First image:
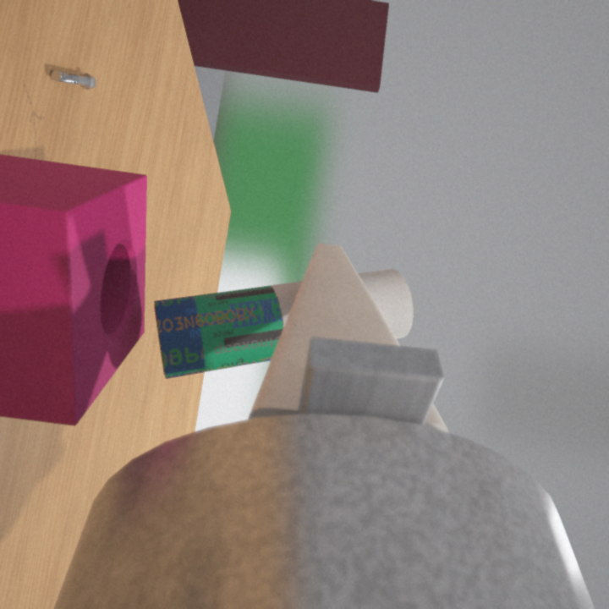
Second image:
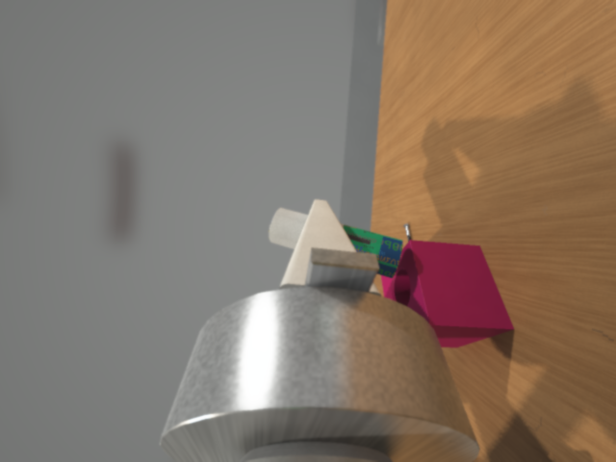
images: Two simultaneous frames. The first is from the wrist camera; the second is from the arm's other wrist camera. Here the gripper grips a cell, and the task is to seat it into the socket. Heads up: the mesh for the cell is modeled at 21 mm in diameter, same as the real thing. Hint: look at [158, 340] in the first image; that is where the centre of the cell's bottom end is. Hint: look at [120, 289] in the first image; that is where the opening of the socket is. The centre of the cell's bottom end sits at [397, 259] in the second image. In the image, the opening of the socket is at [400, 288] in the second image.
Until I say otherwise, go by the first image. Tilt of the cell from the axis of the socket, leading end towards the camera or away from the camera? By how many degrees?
14° towards

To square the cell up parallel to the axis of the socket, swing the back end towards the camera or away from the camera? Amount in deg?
14° towards

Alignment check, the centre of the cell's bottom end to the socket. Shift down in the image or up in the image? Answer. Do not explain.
up

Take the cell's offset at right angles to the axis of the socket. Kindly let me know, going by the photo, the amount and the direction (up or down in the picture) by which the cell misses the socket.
Down, 11.1 mm

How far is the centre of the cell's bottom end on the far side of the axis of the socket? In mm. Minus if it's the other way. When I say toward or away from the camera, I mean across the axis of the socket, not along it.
15.4

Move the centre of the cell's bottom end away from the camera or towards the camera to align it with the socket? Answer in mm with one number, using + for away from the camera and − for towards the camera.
-15.4
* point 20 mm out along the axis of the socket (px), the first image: [204, 301]
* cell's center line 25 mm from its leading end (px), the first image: [251, 325]
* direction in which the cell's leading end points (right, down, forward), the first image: [-0.95, 0.14, -0.27]
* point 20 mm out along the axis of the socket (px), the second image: [365, 286]
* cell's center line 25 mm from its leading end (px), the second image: [351, 246]
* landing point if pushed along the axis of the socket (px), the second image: [410, 260]
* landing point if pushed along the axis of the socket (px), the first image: [132, 336]
